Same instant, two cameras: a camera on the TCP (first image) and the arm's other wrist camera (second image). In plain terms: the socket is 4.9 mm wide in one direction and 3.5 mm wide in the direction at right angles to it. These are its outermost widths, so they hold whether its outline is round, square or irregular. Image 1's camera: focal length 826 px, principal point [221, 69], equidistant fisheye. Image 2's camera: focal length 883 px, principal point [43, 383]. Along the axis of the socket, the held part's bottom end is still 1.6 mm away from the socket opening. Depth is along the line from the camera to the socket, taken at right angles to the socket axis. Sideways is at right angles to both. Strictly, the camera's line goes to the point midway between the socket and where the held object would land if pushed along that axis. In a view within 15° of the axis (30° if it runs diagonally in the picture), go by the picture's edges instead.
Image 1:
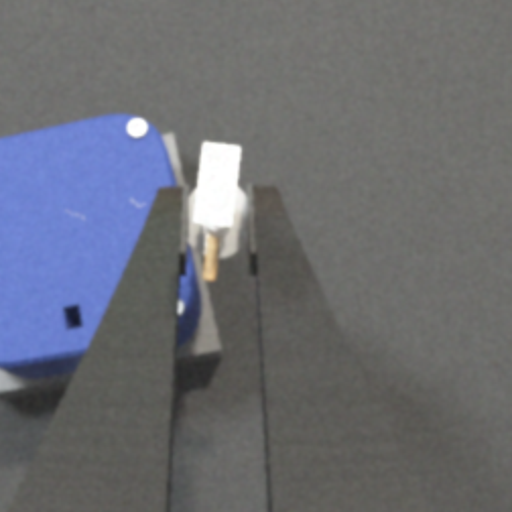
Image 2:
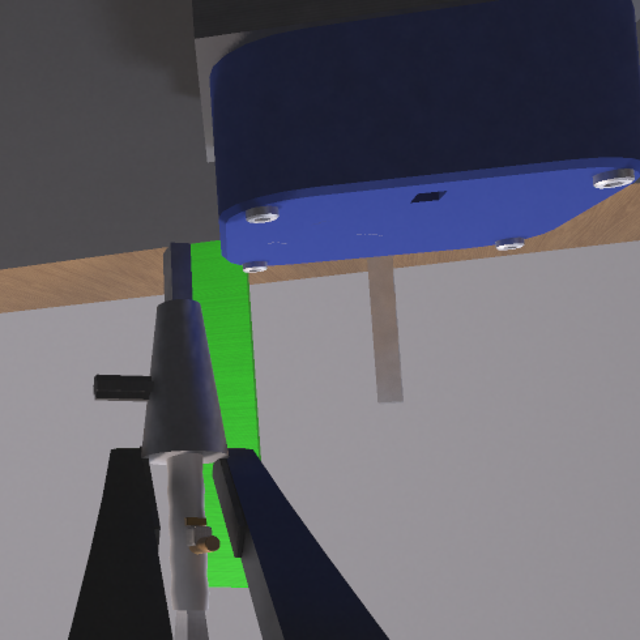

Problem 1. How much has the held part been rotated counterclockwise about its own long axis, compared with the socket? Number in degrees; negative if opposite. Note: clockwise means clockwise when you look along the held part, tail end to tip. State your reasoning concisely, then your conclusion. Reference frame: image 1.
Across its tip, its midline runs from [210, 237] to [224, 238]
Matched to the socket, that would run from [210, 239] to [224, 236]
So it's rolled about 19° clockwise
=> -19
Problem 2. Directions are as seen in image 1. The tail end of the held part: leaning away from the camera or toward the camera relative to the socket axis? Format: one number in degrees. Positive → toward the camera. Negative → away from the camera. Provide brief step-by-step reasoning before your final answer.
If it were straight, the held part would be seen about 17° from end-on
It's seen about 6° from end-on
Its tail end leans 17 - 6 = 11° toward the camera, so its tip points away from the camera
=> 11
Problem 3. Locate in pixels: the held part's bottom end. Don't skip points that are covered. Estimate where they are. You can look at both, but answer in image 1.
[217, 237]
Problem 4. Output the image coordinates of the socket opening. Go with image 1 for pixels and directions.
[72, 316]
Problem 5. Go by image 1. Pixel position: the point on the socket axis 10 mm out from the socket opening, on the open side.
[61, 306]
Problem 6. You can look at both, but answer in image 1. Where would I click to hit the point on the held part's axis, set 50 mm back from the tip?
[217, 202]
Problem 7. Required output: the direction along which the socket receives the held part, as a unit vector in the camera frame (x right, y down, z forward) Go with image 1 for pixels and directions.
[0.05, 0.47, 0.88]
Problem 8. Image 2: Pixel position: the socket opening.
[428, 197]
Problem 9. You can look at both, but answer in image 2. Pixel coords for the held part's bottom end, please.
[176, 248]
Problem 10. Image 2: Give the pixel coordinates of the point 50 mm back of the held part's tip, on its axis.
[190, 604]
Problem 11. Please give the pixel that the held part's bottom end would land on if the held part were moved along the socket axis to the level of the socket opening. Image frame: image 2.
[175, 237]
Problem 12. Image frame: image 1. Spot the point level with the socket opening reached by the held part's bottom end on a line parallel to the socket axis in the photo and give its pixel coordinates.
[218, 240]
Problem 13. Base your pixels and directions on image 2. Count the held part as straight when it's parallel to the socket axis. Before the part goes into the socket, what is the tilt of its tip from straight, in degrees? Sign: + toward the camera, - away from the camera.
-11°
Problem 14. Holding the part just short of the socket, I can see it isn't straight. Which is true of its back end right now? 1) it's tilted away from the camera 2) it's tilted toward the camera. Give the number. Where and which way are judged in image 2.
2
